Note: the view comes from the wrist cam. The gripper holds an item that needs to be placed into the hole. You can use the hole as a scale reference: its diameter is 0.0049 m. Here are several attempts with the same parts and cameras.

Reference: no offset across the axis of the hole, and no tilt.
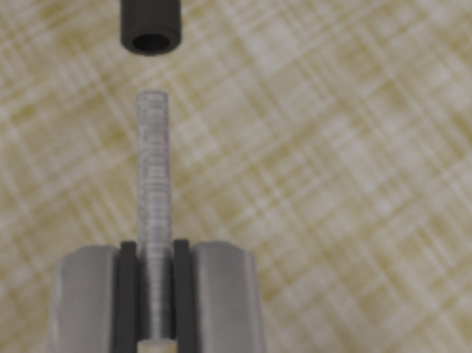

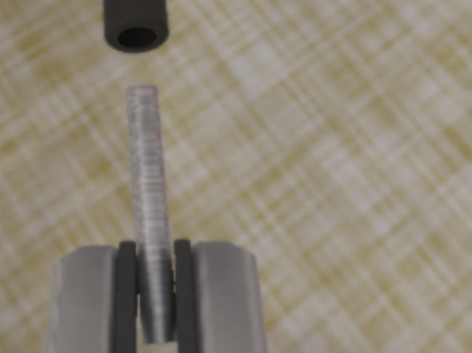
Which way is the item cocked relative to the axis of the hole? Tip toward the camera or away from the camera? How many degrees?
toward, 11°
